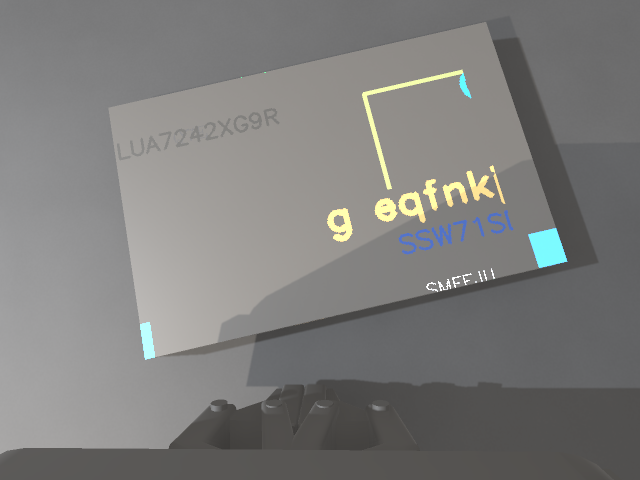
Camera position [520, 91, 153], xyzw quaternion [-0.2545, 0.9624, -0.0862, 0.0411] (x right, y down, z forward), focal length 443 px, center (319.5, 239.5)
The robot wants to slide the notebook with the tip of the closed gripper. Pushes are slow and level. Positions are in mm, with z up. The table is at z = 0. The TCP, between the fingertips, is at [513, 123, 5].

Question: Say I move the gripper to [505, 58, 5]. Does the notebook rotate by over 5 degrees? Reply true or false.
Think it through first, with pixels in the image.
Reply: The push goes from [305, 423] to [424, 259].
In the image, it goes mostly up.
The center of mass is at [326, 185].
The push's line passes right of the center of mass.
Pushing up, right of the center of mass, turns it counterclockwise.
Answer: true

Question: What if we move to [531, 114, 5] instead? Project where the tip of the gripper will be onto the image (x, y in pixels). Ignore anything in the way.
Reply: [270, 370]

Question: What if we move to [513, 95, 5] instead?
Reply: [348, 344]
